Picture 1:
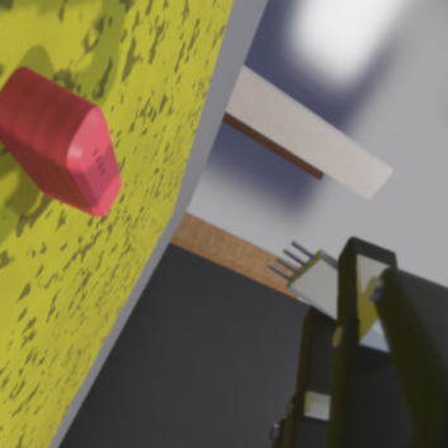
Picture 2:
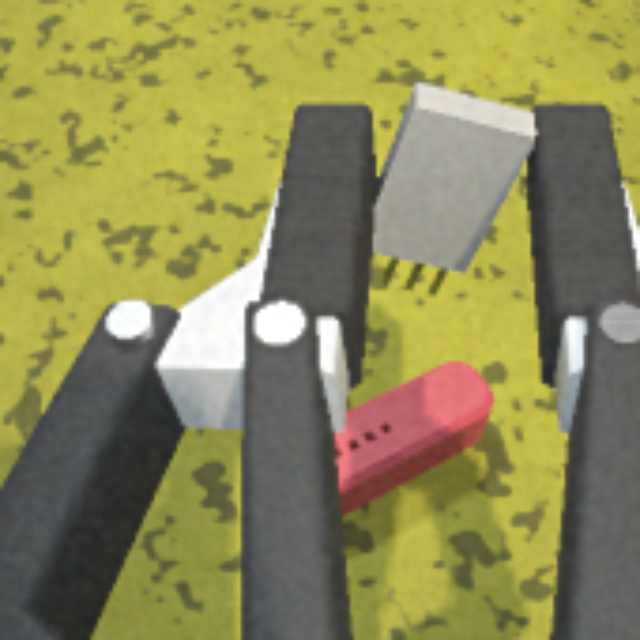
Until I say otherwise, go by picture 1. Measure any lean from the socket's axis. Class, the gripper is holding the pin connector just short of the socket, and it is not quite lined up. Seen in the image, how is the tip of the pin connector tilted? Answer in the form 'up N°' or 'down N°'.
up 7.5°

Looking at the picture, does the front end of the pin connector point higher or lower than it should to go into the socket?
higher

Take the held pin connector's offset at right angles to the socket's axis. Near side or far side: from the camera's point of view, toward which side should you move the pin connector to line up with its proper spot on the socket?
Near side

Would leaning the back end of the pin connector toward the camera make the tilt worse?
No

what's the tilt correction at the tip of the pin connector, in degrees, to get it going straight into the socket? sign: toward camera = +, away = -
-6.4°
